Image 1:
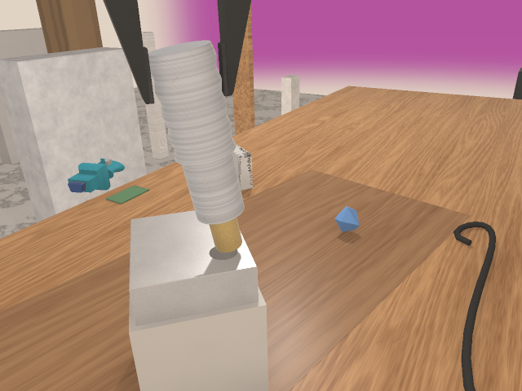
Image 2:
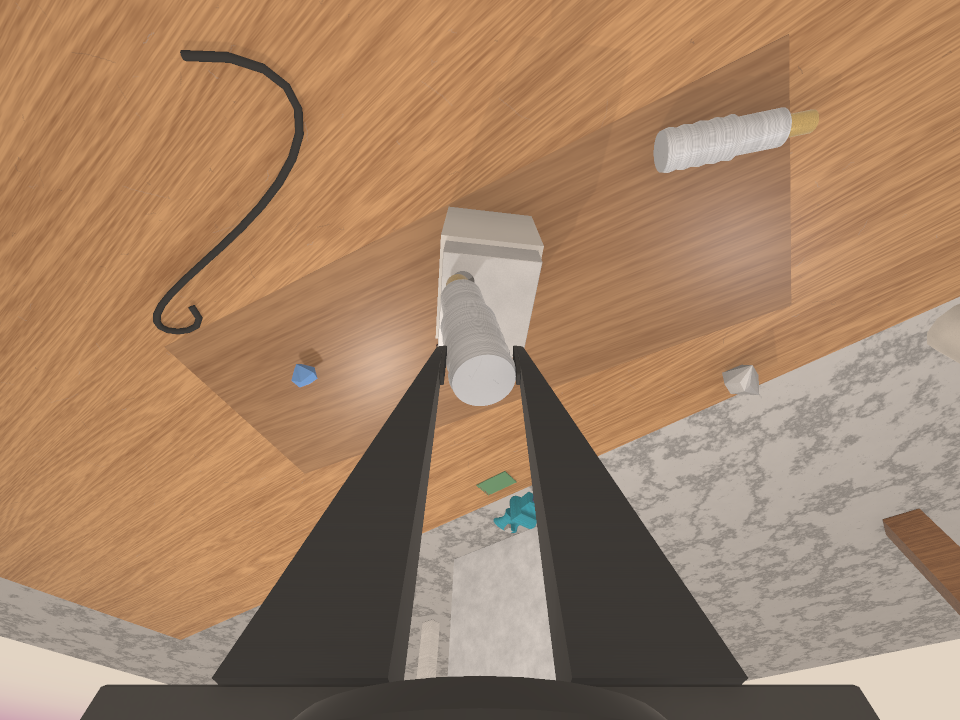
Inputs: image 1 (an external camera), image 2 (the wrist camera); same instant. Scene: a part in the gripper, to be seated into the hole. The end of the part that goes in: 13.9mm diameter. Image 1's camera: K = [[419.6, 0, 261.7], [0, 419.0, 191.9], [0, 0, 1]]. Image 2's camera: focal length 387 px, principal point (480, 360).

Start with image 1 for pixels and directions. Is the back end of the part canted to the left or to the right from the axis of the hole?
Left
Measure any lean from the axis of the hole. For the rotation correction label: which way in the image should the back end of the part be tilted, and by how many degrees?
Right, 9°
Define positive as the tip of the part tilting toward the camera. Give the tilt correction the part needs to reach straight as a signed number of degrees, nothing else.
3
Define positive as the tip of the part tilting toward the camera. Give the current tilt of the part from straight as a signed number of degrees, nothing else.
-3
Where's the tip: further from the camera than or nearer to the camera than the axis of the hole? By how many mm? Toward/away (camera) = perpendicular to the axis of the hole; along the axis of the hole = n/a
0.8 mm further
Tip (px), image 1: (229, 244)
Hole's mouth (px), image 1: (223, 252)
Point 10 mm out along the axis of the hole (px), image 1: (222, 234)
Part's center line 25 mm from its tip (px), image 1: (218, 201)
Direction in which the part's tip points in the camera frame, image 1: [0.17, 0.87, 0.46]
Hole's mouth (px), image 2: (462, 282)
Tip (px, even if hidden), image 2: (457, 284)
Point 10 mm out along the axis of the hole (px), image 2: (462, 289)
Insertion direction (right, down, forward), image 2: [0.00, -0.57, 0.82]
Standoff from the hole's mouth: 3.5 mm
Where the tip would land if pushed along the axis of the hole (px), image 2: (457, 282)
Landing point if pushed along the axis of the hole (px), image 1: (229, 250)
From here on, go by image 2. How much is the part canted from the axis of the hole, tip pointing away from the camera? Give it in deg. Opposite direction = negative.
1
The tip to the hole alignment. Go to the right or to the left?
Right
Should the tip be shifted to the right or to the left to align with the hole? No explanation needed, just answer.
Right
